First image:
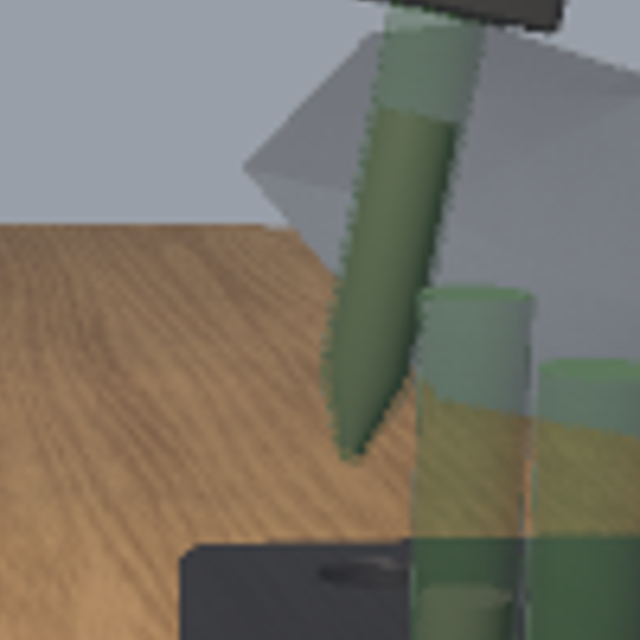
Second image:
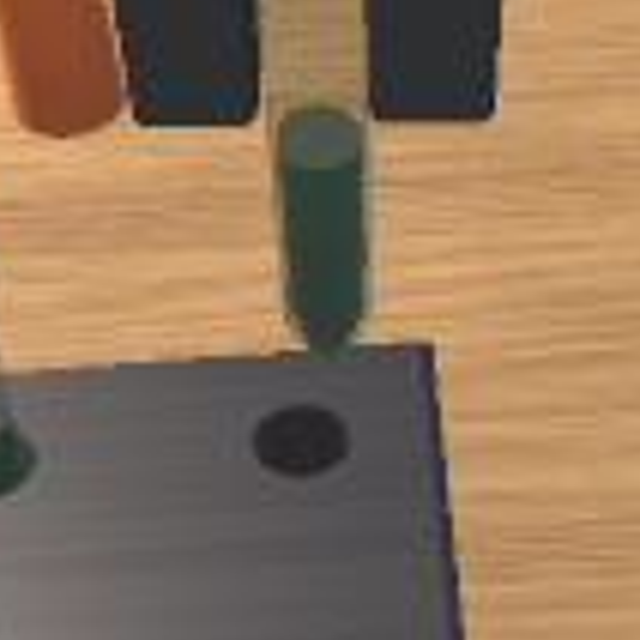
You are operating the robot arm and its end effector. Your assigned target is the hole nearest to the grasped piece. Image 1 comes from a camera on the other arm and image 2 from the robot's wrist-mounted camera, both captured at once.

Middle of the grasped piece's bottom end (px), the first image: (349, 460)
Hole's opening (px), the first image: (371, 573)
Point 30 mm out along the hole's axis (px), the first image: (381, 230)
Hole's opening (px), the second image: (302, 439)
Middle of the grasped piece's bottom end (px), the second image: (330, 358)
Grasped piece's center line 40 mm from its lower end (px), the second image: (313, 46)
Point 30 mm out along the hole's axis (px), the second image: (275, 199)
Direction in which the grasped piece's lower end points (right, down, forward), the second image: [0.02, 0.44, 0.90]
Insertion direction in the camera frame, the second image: [0.06, 0.59, 0.80]
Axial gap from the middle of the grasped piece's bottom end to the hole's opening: 9.4 mm
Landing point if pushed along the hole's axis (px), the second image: (336, 426)
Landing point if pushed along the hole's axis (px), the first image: (346, 564)
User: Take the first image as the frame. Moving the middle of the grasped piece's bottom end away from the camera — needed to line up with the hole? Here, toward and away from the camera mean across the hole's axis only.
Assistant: No
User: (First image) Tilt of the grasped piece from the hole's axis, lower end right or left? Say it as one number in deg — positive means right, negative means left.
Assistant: -10
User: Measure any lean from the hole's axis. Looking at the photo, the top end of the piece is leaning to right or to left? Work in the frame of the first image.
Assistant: right
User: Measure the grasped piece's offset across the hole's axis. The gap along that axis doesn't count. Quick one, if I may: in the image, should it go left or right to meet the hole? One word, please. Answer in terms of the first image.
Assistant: right
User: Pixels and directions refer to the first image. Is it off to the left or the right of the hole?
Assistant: left
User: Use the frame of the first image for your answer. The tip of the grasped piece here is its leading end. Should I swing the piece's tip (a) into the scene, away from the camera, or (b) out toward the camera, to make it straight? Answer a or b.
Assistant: a
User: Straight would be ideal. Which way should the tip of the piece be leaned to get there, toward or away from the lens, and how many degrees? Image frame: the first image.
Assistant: Away from the lens, 4°
